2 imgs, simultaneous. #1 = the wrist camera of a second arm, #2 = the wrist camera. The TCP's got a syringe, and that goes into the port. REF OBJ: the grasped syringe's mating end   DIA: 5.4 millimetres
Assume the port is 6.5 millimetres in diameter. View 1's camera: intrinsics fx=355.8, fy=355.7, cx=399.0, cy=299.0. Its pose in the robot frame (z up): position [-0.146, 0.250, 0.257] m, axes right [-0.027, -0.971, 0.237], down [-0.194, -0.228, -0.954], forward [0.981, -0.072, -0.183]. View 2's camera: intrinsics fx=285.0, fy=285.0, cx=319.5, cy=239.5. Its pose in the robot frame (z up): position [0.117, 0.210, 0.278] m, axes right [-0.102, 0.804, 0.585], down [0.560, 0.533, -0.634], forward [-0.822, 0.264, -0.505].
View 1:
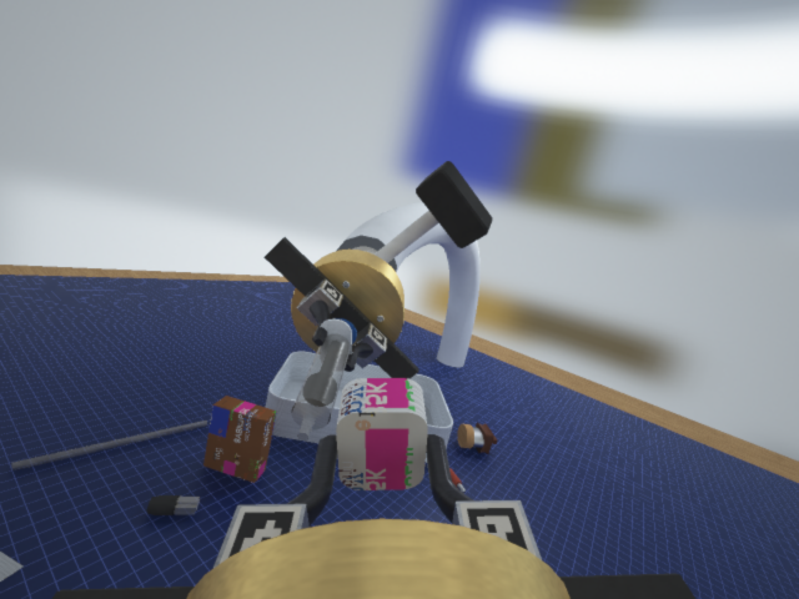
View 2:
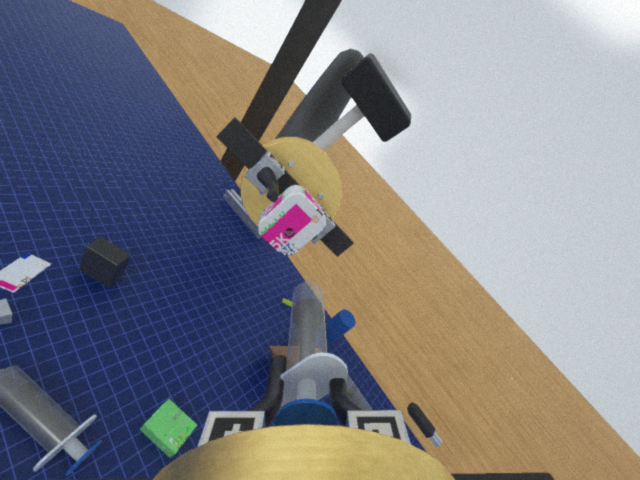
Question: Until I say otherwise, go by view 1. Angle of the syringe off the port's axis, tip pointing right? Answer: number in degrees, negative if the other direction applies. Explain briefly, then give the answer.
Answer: Tip at (303, 436)
50 mm back along its center line: (328, 367)
If it were straight, that would be at (322, 363)
The difference has a component of 6.1 px right
At about 1.89 px/mm, that's 6.1 / 1.89 = 3.2 mm
Its tail end leans asin(3.2 / 50) = 4° that way, so its tip points left
So: -4

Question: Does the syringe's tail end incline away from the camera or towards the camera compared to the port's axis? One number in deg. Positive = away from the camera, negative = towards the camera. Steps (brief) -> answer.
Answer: Tip at (303, 436)
50 mm back along its center line: (328, 367)
If it were straight, that would be at (322, 363)
The difference has a component of 2.7 px away from the camera
At about 1.52 px/mm, that's 2.7 / 1.52 = 1.8 mm
Its tail end leans asin(1.8 / 50) = 2° that way, so its tip points towards the camera
So: 2

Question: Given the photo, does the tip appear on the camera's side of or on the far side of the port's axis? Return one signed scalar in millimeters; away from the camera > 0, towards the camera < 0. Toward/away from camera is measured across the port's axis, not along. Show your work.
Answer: View 1: tip at (303, 436), port at (376, 423)
View 2: tip at (308, 281), port at (289, 232)
Let g be the gap along the axis, d the offset away from view 1's camera, and s the offset to the right in view 1
s ≈ -27.9 mm
In view 1 it looks -5.3 mm out along the axis: 0.71 g - 0.7 d - 0.1 s = -5.3
In view 2 it looks 30.6 mm out along the axis: 0.4 g + 0.73 d - 0.56 s = 30.6
Solving: g = 5.7 mm, d = 17.4 mm
So: 17.4

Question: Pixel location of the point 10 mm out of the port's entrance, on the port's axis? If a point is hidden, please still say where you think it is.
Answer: (377, 405)

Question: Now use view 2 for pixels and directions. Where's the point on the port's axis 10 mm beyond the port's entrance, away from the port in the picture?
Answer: (289, 240)

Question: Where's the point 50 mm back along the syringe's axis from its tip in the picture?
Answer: (307, 341)

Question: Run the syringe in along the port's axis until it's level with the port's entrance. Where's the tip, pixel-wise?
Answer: (307, 276)

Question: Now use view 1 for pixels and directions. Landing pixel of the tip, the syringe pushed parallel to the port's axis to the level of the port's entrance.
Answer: (300, 448)
